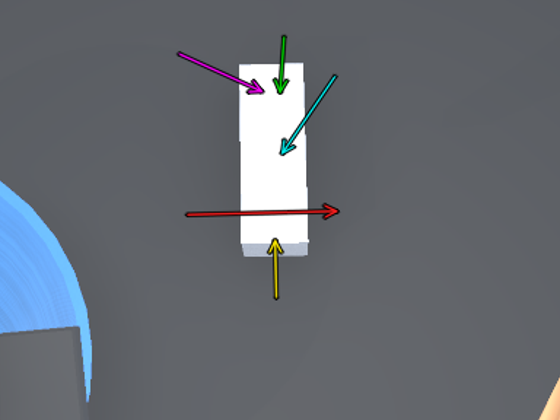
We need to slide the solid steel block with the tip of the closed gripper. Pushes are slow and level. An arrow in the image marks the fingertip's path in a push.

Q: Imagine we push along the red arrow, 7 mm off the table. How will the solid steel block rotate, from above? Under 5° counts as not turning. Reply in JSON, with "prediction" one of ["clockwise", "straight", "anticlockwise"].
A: {"prediction": "anticlockwise"}

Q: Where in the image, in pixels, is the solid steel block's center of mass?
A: (273, 160)

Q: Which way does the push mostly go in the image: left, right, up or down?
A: right
